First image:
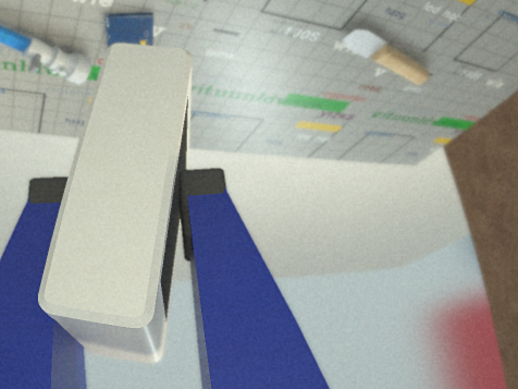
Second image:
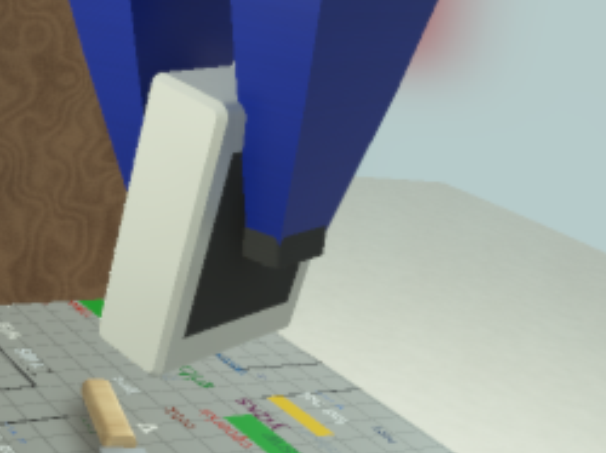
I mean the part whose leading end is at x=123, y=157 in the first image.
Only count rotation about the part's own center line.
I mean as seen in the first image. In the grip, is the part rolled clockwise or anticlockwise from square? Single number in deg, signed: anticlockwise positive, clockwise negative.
-11.6
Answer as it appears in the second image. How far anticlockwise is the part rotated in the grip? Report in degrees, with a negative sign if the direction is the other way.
-11.6
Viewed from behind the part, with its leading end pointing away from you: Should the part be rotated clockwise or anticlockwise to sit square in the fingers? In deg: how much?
11.6° clockwise
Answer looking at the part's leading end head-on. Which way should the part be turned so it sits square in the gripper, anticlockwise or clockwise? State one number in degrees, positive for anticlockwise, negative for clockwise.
11.6
